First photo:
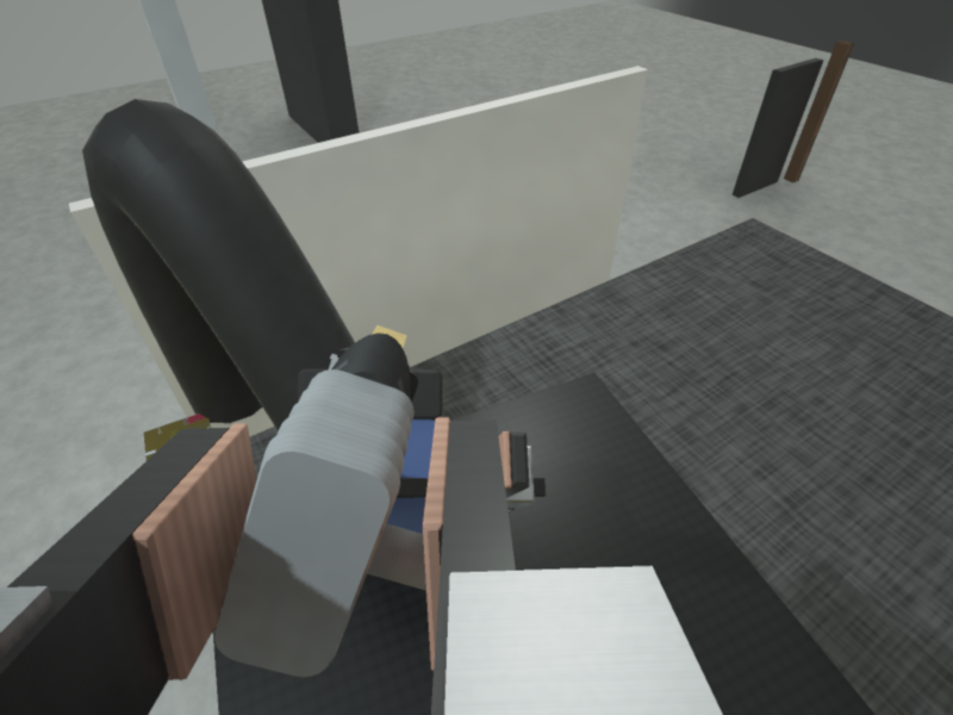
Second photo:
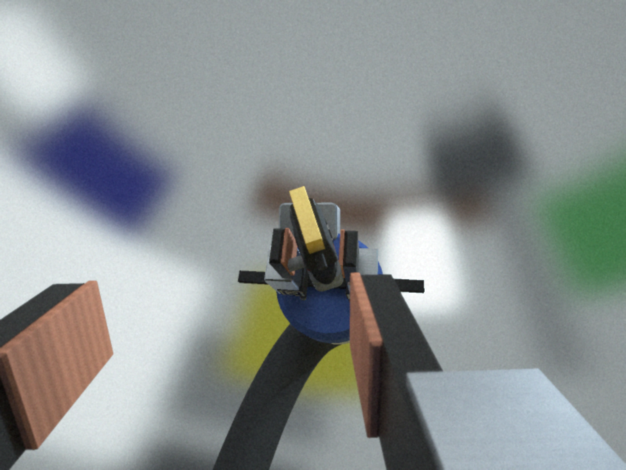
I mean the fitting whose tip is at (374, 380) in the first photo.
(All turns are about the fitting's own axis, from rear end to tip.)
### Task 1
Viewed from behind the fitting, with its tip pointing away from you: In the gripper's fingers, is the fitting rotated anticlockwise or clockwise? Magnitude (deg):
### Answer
clockwise, 22.0°

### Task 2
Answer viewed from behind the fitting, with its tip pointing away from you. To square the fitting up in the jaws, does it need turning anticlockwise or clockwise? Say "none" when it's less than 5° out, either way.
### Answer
anticlockwise

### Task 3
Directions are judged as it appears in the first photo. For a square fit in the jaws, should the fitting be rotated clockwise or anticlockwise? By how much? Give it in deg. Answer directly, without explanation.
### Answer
anticlockwise, 22.0°

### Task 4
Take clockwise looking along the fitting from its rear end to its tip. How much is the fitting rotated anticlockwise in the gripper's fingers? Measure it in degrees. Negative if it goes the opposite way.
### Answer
-22.0

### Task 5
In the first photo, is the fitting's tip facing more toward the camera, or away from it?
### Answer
away
